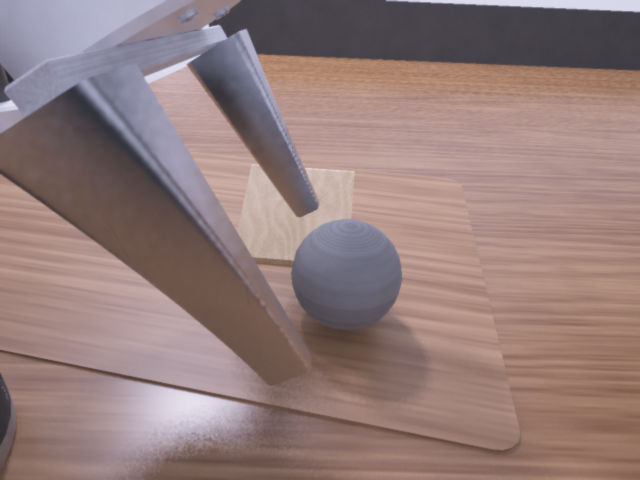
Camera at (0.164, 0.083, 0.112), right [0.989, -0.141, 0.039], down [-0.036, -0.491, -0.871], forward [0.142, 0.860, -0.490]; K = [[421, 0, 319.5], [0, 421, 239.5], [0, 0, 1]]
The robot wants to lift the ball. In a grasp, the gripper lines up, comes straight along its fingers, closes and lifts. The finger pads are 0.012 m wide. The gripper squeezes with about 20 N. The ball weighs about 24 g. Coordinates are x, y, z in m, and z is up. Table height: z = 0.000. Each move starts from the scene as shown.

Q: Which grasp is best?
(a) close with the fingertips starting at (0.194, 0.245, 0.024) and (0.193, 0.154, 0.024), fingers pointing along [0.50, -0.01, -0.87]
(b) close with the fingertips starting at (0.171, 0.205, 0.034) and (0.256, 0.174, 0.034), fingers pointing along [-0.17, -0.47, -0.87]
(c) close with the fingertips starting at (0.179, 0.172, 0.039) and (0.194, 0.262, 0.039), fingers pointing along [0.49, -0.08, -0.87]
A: (a)
